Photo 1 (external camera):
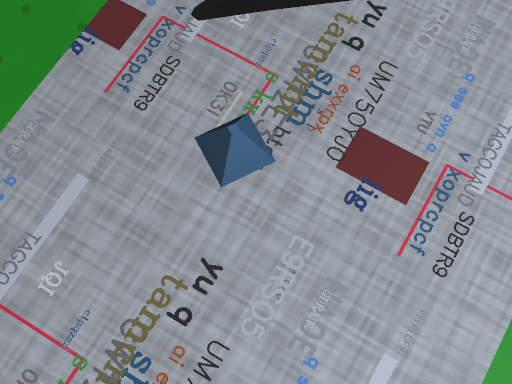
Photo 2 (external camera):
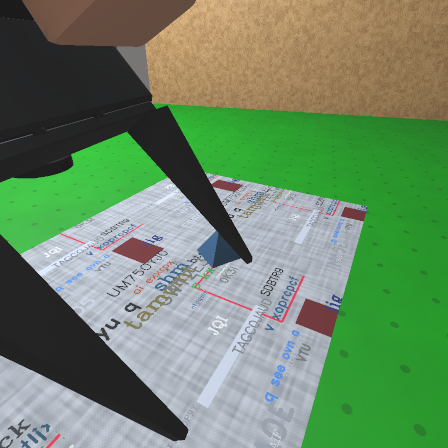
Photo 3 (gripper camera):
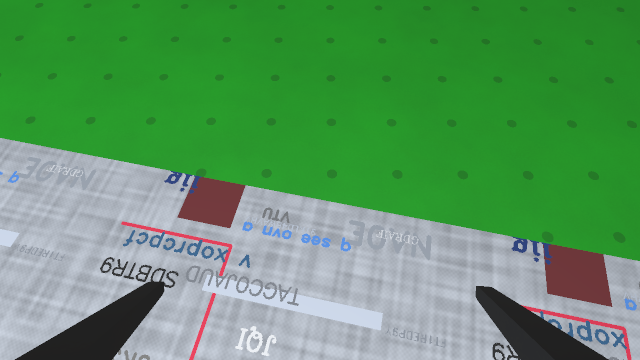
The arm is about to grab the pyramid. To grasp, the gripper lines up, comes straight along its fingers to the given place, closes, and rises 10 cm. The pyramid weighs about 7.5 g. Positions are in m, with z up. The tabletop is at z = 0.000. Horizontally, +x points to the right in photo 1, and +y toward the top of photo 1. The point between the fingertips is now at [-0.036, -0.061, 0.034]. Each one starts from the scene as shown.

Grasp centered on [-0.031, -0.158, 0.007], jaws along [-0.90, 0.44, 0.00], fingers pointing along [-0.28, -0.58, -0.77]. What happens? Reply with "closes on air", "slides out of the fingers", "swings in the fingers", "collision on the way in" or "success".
slides out of the fingers

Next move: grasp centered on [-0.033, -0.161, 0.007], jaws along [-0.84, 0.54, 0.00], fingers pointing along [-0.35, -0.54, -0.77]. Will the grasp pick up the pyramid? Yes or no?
No
